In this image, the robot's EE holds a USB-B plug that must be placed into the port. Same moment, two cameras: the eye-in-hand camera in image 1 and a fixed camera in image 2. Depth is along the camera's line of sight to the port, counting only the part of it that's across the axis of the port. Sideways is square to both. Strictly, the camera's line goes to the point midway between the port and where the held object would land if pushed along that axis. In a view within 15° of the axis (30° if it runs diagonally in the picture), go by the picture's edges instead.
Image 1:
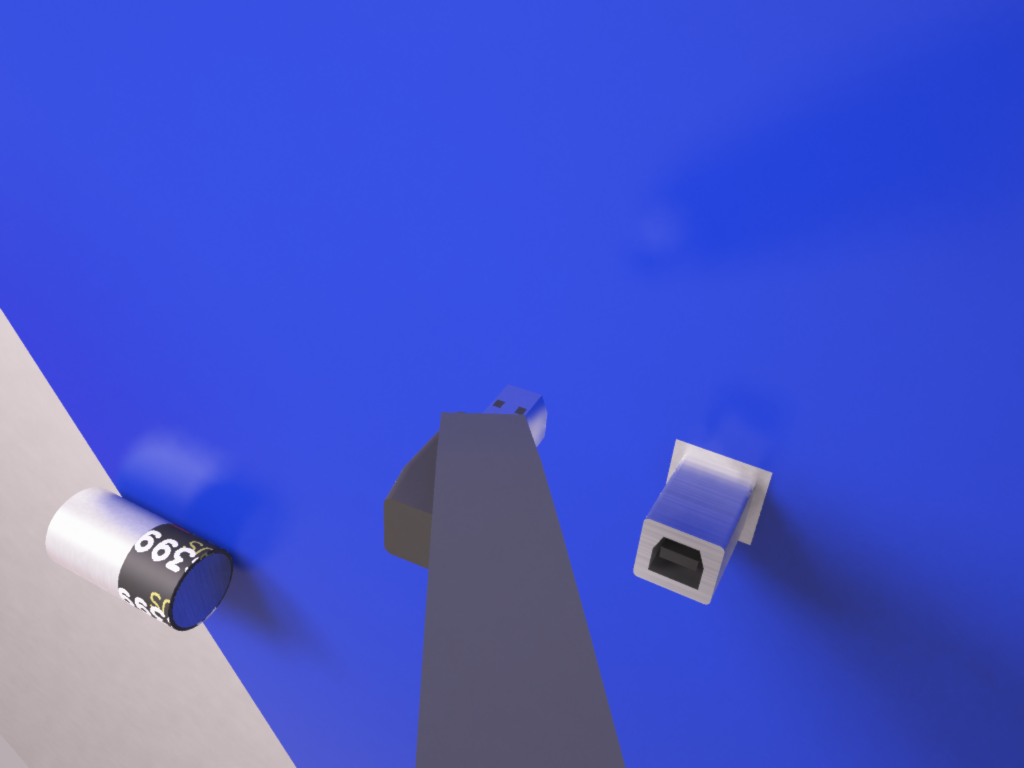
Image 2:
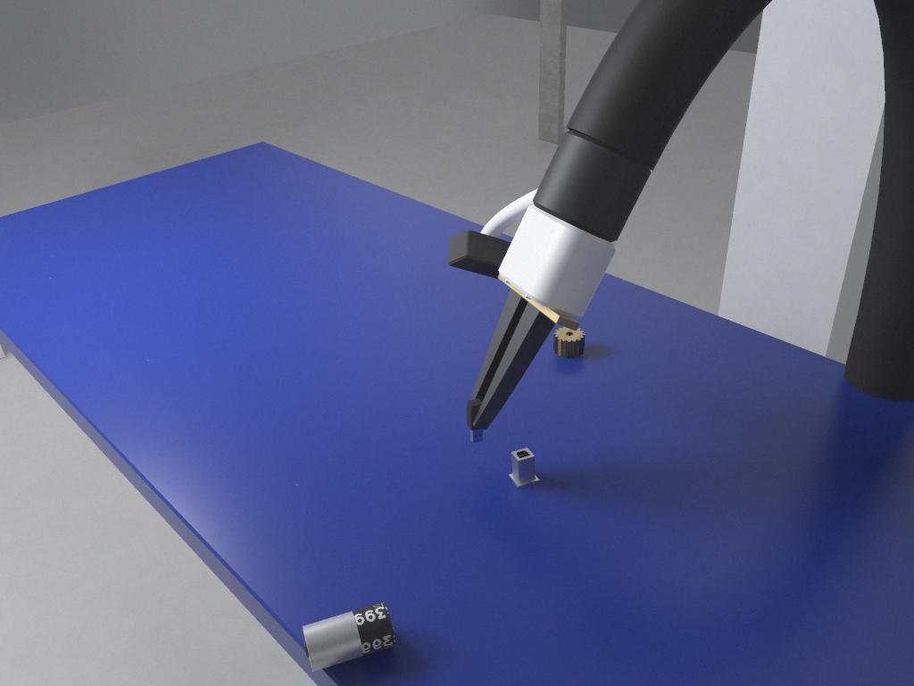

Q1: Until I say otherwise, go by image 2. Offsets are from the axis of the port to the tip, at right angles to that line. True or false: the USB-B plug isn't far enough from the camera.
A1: False

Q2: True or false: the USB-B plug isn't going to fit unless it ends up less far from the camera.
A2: True

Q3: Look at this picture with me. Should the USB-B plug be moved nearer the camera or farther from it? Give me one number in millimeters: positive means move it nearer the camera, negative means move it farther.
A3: +12.4 mm

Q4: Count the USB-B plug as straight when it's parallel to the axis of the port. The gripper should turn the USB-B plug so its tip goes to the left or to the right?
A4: So the tip goes to the right.

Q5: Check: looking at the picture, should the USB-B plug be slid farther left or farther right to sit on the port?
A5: Farther right

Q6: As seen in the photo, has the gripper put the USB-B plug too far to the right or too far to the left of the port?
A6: It has put it too far to the left.
